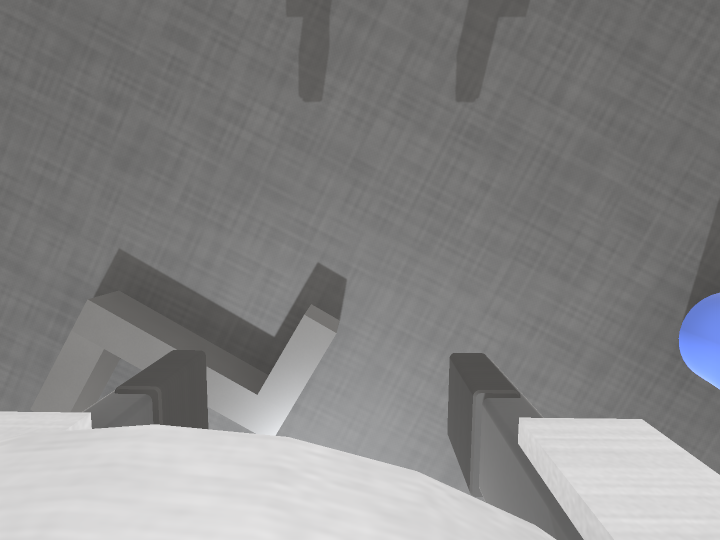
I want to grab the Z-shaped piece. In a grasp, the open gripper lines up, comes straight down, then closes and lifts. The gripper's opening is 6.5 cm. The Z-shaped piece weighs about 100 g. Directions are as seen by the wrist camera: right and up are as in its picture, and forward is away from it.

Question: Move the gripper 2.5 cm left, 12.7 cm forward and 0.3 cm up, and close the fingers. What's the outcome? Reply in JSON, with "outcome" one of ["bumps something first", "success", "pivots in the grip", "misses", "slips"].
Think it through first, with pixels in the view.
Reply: Open fingertips: (242, 322) and (357, 324)
Their height above the table: 0.5 cm
Way in: clear.
The fingers overlap it by 2.3 cm from their tips.
Width at the pads: 2.7 cm
Once gripped, the pads press on it head-on.
Weight: about 100 g
Center of mass: (191, 363), 7.0 cm horizontally from the middle of where it's gripped
The pads can hold that.
Answer: {"outcome": "success"}

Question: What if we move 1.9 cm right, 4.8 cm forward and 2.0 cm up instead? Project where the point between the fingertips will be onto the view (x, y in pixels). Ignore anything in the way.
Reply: (387, 304)

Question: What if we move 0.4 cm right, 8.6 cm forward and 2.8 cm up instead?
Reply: (350, 281)
